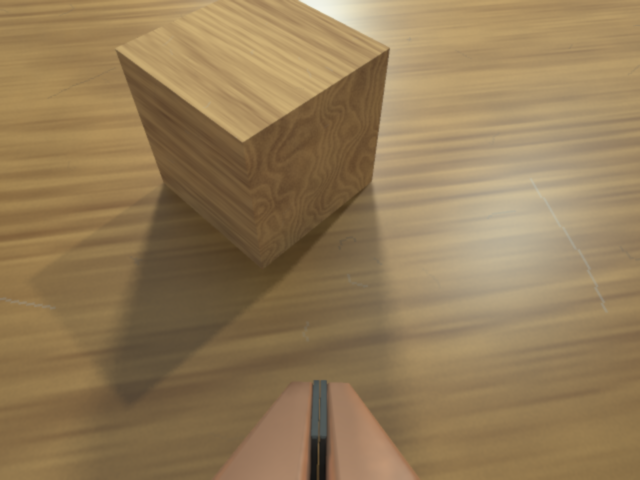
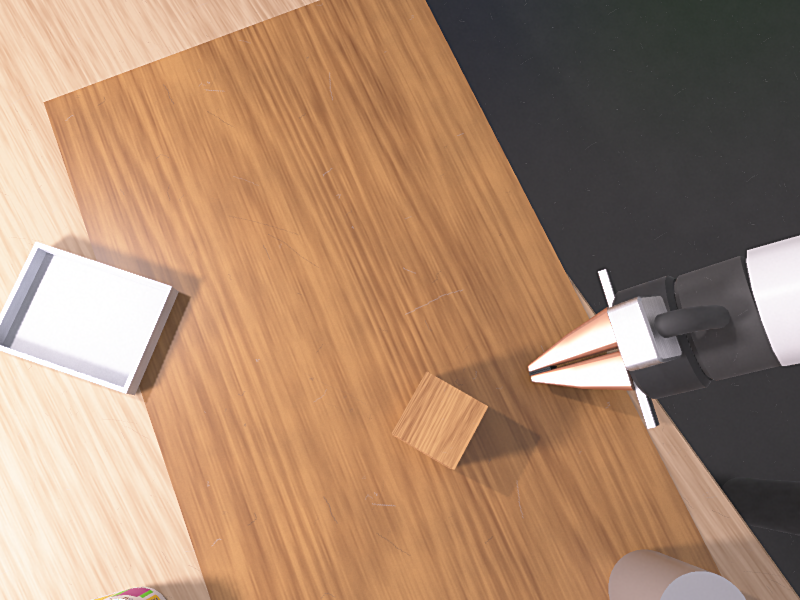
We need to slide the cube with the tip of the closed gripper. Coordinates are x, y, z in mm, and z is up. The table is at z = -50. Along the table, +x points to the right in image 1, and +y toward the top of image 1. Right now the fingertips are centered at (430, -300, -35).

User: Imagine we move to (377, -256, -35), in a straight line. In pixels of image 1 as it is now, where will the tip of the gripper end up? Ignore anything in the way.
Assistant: (118, 235)

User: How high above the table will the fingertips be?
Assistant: 15 mm

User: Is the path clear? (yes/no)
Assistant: yes

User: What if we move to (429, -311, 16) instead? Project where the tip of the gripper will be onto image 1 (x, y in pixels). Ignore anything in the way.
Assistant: (314, 355)

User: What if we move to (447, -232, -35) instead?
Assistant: (375, 171)
